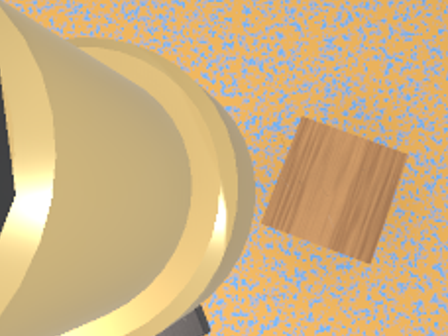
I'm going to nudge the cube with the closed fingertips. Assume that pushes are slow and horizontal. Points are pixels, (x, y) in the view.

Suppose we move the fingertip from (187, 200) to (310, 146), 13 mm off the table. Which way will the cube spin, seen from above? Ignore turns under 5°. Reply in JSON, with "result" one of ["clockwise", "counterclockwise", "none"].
{"result": "clockwise"}
